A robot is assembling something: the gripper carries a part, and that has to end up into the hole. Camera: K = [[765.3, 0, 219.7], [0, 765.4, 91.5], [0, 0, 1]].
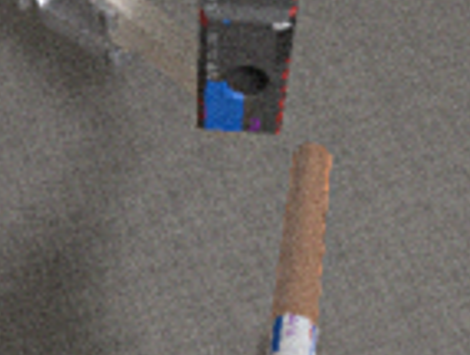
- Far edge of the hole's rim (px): [246, 97]
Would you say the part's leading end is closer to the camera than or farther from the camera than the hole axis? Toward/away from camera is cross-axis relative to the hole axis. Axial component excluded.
Farther
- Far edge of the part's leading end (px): [311, 167]
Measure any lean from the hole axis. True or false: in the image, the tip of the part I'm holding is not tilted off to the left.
True
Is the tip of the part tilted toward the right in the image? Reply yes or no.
yes
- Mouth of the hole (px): [246, 82]
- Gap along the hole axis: 4.0 mm
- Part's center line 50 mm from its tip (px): [293, 327]
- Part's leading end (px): [311, 155]
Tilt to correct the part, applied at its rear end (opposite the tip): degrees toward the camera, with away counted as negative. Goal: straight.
-9°
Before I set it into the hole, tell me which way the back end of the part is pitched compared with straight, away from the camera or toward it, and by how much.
Toward the camera by 9°
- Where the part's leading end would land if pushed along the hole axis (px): [311, 142]
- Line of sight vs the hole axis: 45°
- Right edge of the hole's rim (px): [267, 83]
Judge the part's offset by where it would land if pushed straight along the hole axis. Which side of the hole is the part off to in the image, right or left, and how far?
Right, 15.7 mm
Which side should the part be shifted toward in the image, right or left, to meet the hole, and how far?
Left, 15.7 mm
